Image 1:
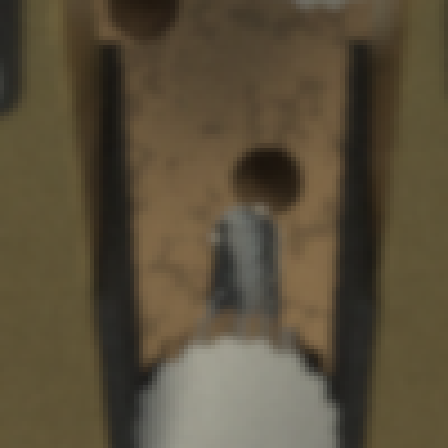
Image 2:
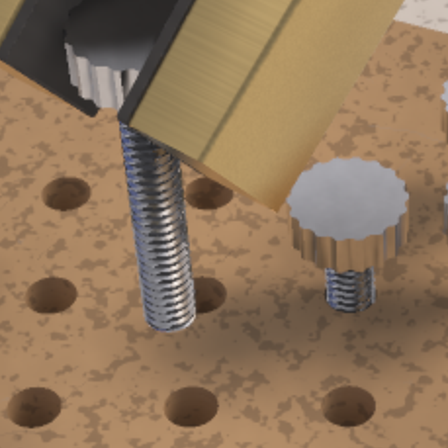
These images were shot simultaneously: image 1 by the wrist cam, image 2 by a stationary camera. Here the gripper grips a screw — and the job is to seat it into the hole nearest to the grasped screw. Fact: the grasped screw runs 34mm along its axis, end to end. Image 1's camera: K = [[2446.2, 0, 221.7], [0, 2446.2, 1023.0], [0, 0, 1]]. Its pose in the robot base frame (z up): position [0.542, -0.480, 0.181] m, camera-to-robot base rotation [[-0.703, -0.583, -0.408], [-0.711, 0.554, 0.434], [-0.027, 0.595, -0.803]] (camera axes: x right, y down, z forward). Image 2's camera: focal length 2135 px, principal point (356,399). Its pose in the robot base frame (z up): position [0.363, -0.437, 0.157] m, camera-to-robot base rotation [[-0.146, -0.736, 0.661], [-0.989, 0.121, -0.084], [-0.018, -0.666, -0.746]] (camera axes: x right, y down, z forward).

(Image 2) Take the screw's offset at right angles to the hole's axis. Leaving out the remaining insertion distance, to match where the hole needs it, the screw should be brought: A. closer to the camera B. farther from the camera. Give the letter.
A
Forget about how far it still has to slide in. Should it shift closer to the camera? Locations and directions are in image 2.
Yes
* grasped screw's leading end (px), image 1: (247,238)
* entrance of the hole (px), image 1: (267,181)
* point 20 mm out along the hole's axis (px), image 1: (263,277)
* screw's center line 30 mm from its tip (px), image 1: (237,409)
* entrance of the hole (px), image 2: (191,406)
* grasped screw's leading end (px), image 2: (170,316)
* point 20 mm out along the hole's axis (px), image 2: (174,260)
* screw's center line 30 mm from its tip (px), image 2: (140,65)
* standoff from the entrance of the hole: 12.1 mm
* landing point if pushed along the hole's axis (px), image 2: (180,401)
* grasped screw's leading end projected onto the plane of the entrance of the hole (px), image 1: (250,183)
